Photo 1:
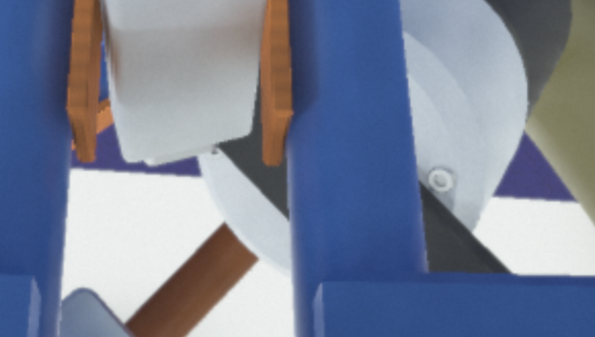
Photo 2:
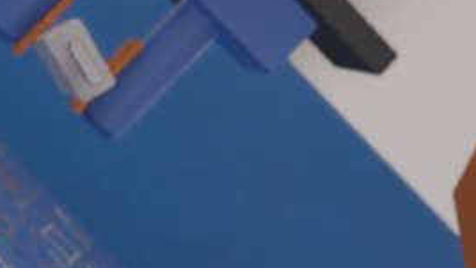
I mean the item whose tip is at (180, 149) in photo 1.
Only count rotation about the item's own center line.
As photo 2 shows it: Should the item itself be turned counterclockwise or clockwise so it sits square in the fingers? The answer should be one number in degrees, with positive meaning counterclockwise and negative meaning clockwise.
+15
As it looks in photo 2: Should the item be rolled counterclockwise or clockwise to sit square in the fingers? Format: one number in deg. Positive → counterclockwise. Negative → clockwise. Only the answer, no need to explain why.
+15
